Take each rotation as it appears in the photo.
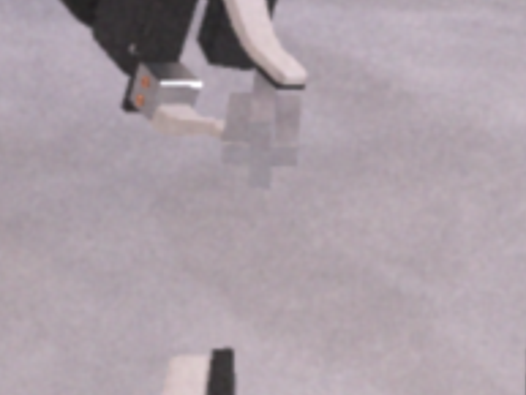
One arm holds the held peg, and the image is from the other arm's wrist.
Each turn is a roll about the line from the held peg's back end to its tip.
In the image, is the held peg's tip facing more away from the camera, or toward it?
toward

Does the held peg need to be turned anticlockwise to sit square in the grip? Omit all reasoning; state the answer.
no
